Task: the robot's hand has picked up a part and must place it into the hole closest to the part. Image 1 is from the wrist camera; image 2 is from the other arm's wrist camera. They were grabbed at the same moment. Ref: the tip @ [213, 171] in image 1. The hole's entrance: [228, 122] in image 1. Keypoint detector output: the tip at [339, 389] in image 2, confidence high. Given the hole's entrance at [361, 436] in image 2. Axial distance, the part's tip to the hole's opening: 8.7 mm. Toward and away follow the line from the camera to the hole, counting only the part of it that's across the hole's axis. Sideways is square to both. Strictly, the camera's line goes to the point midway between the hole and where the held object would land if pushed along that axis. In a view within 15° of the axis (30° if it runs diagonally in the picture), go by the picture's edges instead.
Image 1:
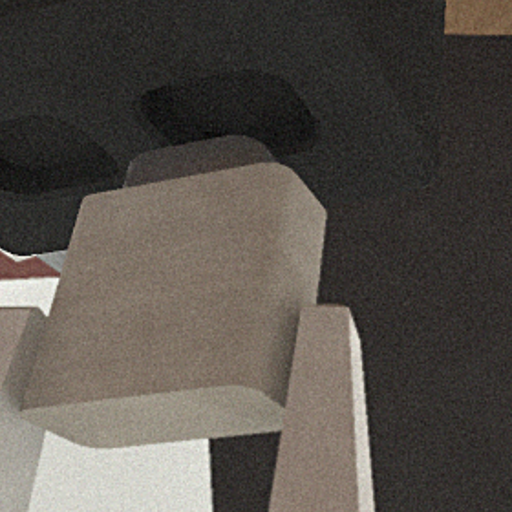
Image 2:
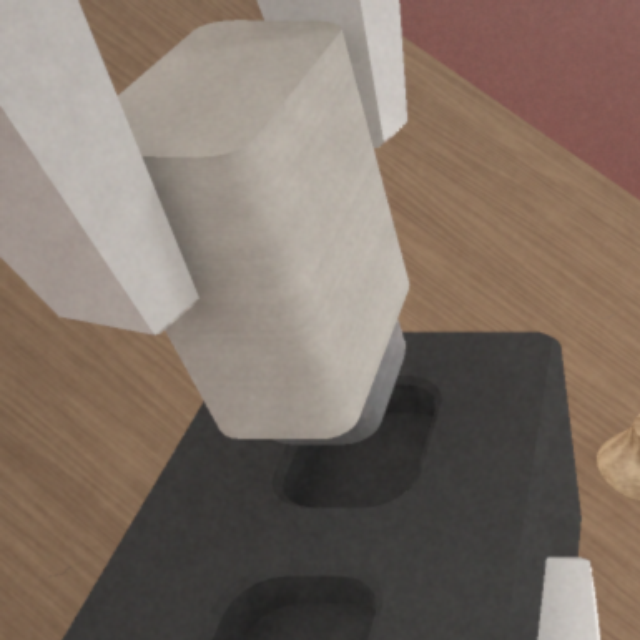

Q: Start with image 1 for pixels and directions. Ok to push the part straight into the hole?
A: Yes. It's lined up and straight, so push it straight in.

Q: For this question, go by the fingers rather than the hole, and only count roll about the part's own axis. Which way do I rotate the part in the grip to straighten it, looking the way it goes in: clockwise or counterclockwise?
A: clockwise

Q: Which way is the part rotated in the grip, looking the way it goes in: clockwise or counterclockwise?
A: counterclockwise
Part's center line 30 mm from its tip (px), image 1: [172, 370]
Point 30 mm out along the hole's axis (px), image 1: [190, 306]
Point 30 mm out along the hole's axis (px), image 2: [280, 227]
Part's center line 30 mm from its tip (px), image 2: [247, 147]
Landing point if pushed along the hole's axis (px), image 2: [359, 440]
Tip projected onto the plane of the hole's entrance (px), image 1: [223, 123]
